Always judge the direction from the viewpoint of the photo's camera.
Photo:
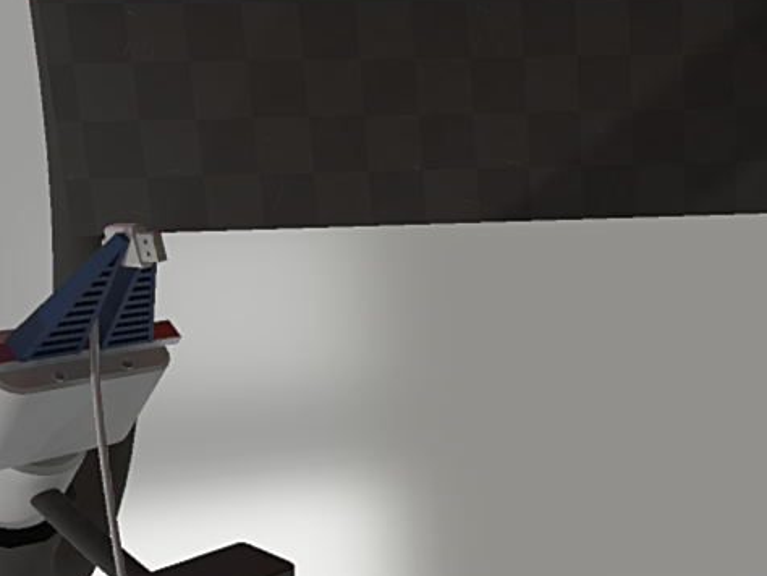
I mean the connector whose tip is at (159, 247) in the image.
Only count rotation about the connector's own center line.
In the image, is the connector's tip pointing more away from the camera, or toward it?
toward
